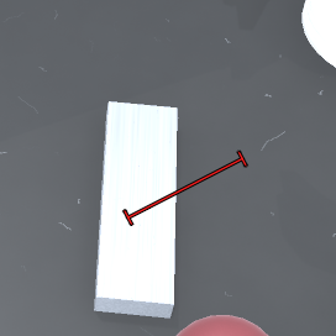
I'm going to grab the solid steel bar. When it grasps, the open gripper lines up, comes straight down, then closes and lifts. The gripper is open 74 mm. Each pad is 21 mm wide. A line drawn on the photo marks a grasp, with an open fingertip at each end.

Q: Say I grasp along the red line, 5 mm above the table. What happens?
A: A finger hits the solid steel bar on the way in.
